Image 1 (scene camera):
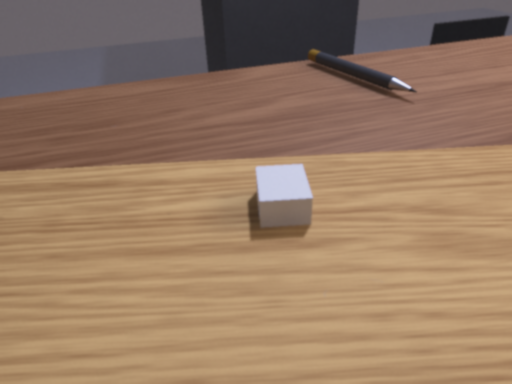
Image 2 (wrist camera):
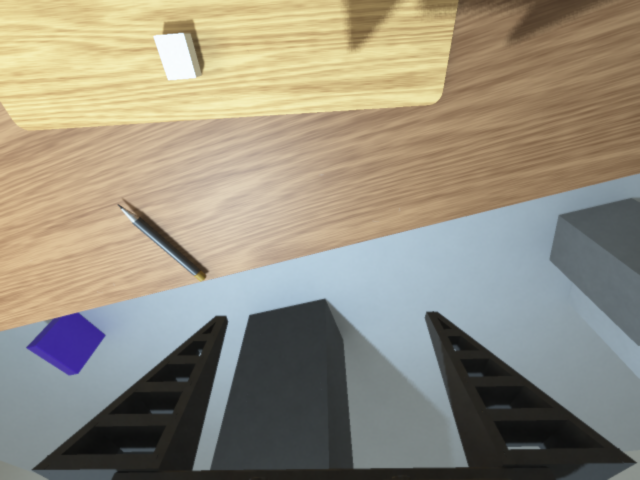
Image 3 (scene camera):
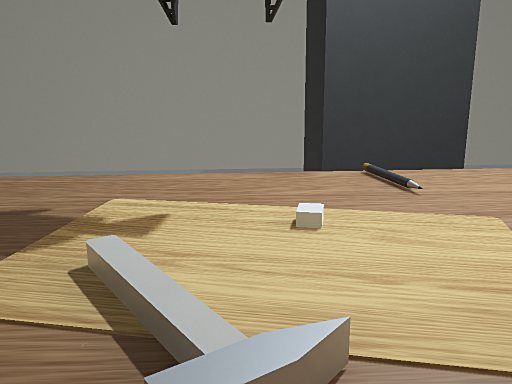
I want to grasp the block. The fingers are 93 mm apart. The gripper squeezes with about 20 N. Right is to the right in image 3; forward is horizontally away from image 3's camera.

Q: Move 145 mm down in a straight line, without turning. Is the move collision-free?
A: Yes.
